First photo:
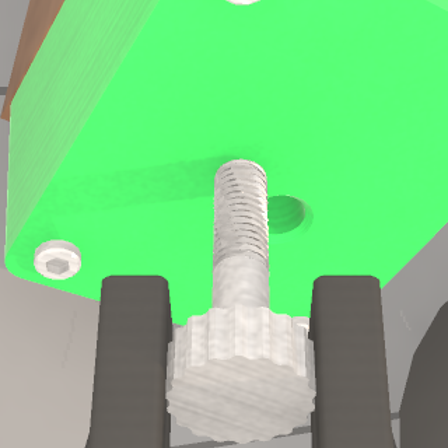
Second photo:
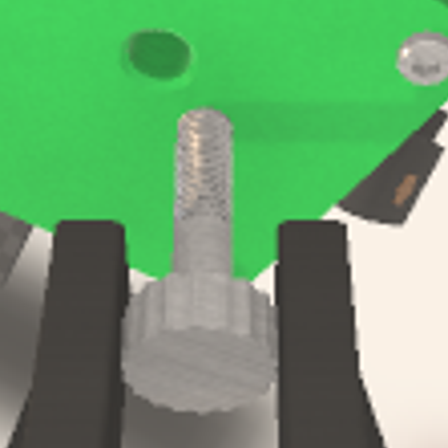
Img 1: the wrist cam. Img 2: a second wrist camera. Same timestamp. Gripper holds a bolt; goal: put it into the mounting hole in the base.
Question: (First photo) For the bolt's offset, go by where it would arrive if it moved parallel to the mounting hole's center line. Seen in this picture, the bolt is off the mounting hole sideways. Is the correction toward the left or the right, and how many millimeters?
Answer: Toward the right, 3.6 mm

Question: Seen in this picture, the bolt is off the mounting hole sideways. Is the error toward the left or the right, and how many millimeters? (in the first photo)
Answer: Toward the left, 3.6 mm

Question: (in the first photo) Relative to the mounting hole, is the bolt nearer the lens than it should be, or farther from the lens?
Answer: Nearer

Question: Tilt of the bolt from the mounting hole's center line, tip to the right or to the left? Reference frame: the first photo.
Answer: right
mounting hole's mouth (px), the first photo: (279, 220)
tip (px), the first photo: (240, 177)
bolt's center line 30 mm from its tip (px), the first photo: (240, 396)
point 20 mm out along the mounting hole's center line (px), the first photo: (302, 354)
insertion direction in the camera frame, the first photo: [-0.10, -0.79, 0.60]
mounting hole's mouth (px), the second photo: (158, 60)
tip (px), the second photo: (204, 126)
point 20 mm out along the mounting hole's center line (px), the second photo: (127, 211)
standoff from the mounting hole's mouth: 0.7 mm
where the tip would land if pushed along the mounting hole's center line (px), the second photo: (205, 121)
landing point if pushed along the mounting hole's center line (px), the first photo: (240, 173)
